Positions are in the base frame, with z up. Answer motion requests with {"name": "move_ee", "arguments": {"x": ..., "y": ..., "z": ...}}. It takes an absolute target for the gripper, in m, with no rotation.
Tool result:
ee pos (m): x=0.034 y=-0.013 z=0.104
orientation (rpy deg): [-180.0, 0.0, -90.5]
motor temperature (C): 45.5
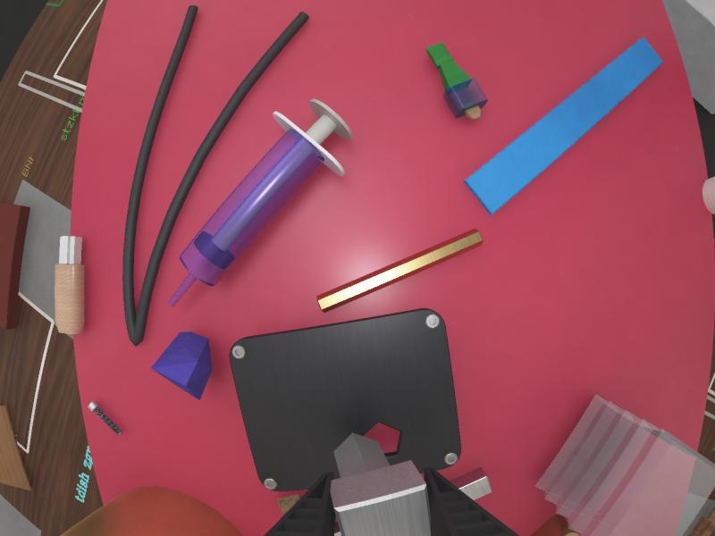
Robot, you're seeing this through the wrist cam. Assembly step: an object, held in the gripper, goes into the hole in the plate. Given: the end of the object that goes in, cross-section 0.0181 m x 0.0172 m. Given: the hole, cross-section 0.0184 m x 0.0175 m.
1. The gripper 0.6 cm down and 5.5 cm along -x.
{"name": "move_ee", "arguments": {"x": -0.021, "y": -0.013, "z": 0.098}}
